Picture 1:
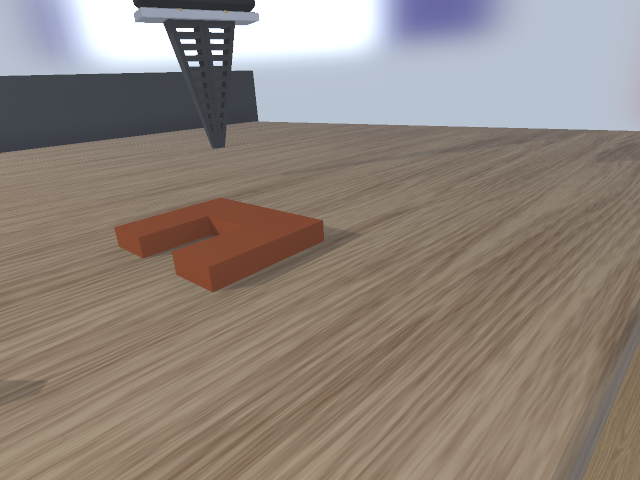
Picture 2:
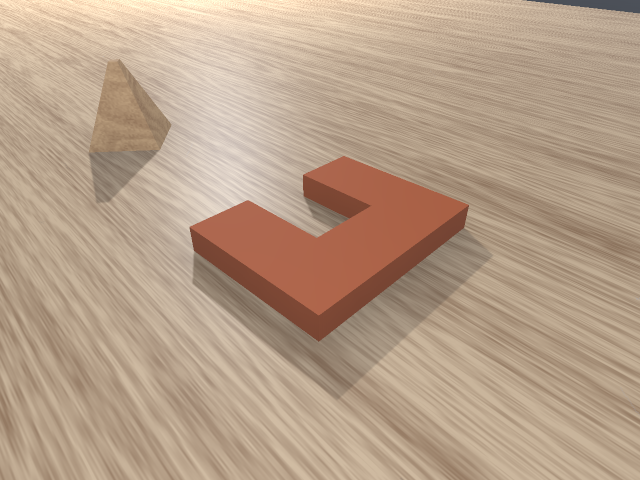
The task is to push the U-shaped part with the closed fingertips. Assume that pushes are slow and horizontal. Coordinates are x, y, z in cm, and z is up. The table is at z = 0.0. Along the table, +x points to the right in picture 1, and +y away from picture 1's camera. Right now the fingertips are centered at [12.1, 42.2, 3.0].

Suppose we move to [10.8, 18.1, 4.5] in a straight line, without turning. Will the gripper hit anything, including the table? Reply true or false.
false
